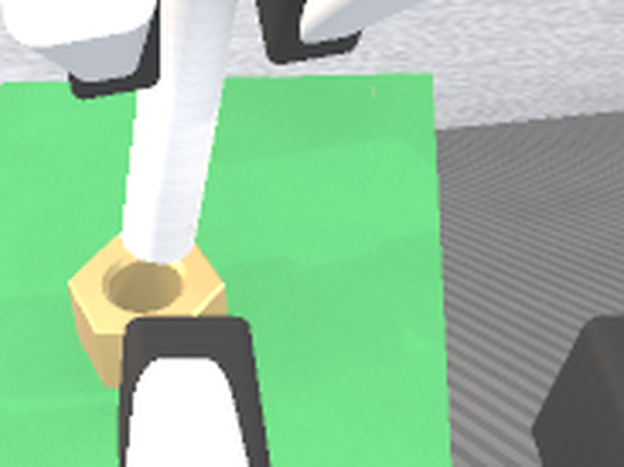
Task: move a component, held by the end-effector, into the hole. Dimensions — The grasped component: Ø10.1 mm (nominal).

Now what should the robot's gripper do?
Swing the component's tail end 11 degrees left, pivoting on its leading end. Move the component 3 mm left and 2 mm closer to the camera. Then push it straight in.
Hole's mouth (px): (144, 281)
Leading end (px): (157, 238)
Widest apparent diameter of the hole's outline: 75 px
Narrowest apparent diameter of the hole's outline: 52 px
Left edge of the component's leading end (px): (121, 237)
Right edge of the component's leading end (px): (193, 238)
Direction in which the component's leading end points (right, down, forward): [-0.04, 0.66, 0.75]
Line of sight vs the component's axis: 48 degrees
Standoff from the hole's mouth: 6 mm
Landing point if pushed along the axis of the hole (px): (161, 267)
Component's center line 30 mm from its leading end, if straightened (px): (136, 54)
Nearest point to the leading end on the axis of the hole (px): (140, 252)
